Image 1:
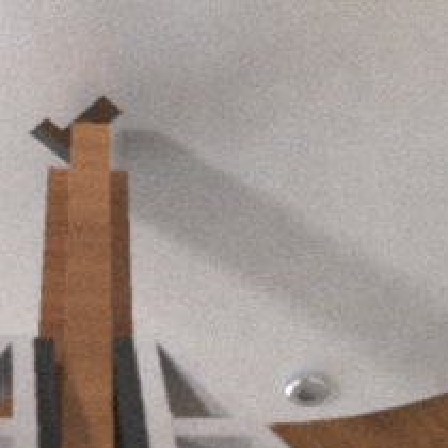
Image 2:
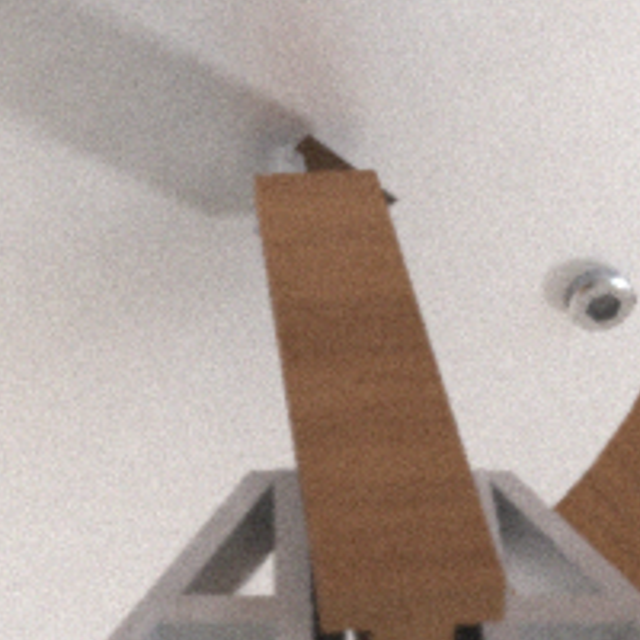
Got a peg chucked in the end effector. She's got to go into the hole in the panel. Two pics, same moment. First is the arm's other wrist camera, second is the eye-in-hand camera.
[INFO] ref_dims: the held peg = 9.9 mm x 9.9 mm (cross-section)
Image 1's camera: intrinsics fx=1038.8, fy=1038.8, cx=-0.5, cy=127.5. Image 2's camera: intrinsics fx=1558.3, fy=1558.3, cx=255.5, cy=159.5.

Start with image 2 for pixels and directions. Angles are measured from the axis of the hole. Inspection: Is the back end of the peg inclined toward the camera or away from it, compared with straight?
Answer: The back end is inclined 6.1° toward the camera.
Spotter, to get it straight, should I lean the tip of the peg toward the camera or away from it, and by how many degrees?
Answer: Toward the camera, 6.1°
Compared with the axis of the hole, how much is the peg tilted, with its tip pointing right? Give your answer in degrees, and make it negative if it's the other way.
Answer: -1.3
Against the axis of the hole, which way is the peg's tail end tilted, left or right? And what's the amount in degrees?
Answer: right, 1.3°
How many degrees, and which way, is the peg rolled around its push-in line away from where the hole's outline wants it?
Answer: 41.7° counterclockwise.
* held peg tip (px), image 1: (88, 154)
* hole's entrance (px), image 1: (87, 132)
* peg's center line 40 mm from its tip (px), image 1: (85, 433)
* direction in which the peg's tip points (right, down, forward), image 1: [0.07, -0.63, 0.78]
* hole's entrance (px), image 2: (312, 206)
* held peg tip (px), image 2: (314, 225)
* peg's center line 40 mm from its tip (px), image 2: (387, 548)
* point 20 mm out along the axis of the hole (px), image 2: (339, 358)
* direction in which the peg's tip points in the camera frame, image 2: [-0.07, -0.44, 0.89]
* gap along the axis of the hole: 3.8 mm
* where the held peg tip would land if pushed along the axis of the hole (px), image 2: (310, 199)
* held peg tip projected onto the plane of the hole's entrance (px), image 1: (88, 137)
